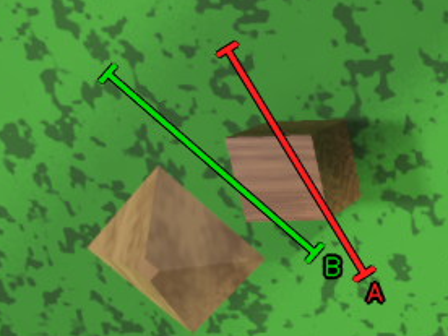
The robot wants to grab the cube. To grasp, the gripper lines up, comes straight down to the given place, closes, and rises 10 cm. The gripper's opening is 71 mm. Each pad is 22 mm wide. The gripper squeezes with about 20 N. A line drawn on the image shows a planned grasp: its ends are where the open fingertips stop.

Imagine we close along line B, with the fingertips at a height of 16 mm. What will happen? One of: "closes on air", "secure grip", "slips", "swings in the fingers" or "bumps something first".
slips
